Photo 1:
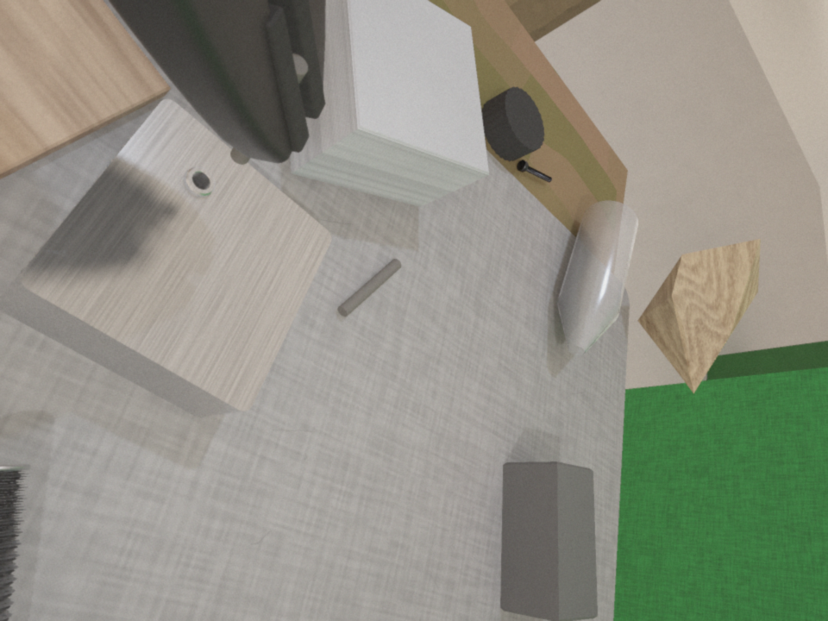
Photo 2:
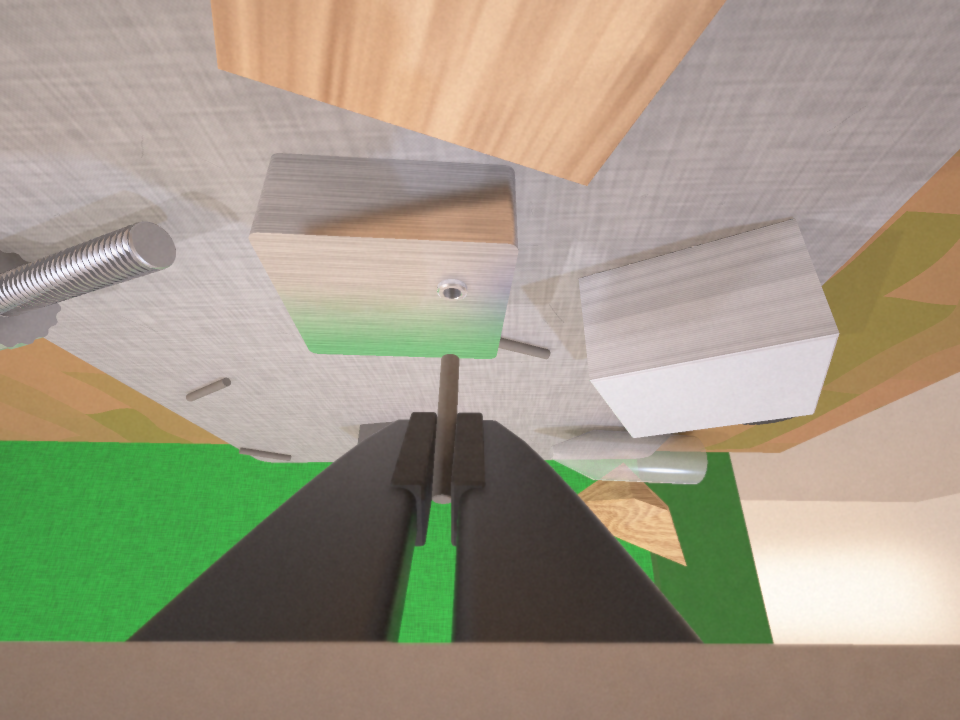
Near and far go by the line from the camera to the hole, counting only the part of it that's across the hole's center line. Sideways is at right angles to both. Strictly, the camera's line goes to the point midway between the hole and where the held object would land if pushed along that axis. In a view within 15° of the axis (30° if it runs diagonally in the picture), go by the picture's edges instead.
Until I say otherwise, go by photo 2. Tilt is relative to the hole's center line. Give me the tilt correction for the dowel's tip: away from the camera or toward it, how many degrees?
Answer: Toward the camera, 11°
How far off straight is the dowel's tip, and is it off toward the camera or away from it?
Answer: 11°, away from the camera
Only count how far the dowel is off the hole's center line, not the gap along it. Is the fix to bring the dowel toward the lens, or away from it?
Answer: Toward the lens, 1.1 mm.
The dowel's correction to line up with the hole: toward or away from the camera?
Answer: Toward
